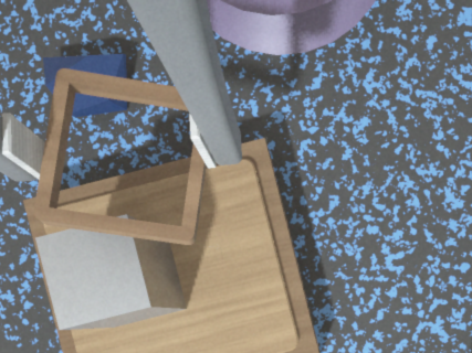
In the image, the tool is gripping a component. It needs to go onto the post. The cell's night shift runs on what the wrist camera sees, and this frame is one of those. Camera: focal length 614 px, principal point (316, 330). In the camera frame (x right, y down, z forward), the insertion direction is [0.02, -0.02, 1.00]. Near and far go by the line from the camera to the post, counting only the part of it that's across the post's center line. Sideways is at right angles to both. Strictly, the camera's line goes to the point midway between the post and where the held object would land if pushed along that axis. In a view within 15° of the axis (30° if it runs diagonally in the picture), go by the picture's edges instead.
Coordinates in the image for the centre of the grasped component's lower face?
(129, 162)
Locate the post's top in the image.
(93, 272)
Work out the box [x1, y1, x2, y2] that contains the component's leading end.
[40, 78, 215, 246]
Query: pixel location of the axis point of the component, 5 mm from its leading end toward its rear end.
(125, 154)
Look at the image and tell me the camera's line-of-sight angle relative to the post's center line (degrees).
21
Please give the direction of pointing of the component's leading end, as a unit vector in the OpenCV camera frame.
[-0.11, 0.07, 0.99]
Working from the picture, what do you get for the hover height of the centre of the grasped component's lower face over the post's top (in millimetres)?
13.8
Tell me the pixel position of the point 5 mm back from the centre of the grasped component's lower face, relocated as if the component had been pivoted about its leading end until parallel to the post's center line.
(122, 156)
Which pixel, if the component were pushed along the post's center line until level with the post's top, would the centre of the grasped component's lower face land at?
(146, 175)
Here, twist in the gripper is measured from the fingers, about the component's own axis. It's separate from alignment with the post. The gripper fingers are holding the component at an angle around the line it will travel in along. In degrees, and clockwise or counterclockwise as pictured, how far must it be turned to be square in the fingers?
11 degrees, counterclockwise
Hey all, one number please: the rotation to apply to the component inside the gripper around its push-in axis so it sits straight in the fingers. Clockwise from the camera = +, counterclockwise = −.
-11°
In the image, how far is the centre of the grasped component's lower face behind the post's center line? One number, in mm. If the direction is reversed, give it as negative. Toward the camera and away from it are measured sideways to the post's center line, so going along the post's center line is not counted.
-2.7
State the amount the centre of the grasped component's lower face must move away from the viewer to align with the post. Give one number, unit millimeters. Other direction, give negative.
2.7
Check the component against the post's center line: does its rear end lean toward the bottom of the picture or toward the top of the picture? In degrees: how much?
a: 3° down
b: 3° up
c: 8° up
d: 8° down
c
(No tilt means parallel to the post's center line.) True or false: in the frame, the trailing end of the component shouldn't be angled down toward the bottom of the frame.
False
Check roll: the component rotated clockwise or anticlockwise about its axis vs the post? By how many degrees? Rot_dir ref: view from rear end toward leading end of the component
21° clockwise
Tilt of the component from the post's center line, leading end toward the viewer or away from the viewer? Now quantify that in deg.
4° away
